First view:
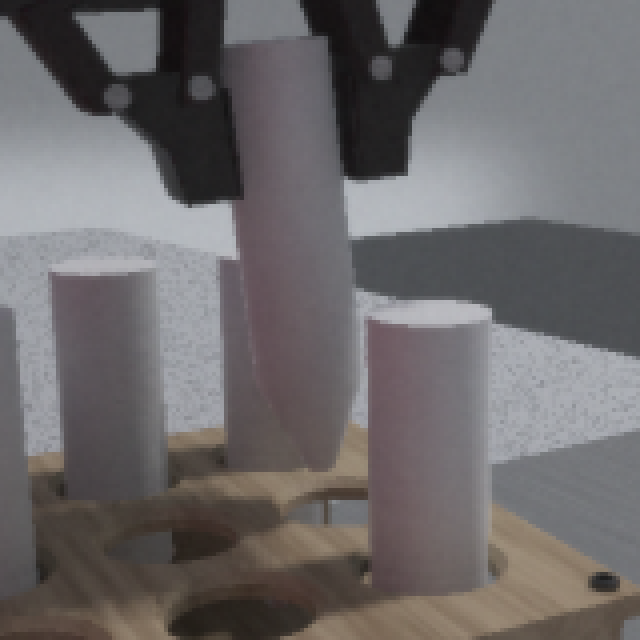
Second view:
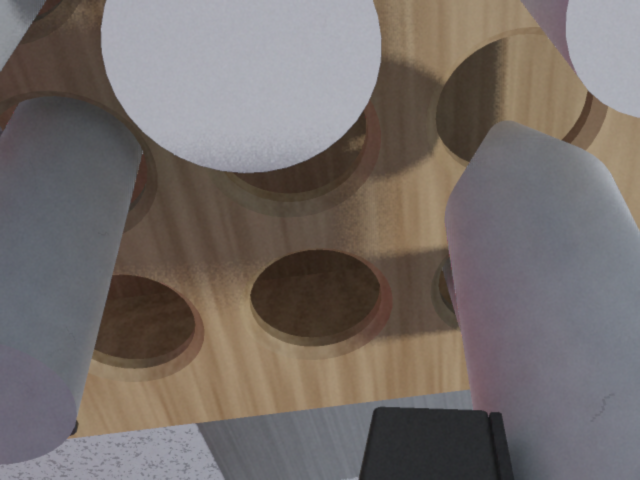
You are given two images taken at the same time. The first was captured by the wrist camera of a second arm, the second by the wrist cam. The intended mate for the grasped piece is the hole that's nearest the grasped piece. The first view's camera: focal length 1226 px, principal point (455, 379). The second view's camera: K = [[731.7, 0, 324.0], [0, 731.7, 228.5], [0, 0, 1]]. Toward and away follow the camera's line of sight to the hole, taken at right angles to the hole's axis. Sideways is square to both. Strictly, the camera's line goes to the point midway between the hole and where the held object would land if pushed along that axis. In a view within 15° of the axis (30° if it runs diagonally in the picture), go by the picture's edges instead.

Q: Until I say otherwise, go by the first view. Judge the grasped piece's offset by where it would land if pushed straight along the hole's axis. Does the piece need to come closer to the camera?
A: No.

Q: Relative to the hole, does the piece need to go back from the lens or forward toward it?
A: Back from the lens, 0.7 mm.

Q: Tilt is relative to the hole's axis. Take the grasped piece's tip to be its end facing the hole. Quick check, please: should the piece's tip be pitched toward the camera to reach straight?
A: Yes

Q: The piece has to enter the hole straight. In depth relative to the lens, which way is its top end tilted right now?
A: Toward the lens

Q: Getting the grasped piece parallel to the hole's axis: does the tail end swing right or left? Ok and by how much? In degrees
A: right, 6 deg
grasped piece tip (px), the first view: (322, 467)
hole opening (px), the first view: (342, 500)
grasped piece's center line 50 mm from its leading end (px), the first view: (293, 240)
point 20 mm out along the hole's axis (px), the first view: (340, 413)
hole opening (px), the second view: (517, 114)
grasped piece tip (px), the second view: (505, 136)
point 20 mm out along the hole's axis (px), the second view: (554, 181)
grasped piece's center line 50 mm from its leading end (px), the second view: (581, 380)
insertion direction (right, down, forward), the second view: [-0.07, -0.61, 0.79]
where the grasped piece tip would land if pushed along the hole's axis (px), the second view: (493, 111)
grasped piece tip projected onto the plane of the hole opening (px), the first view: (322, 502)
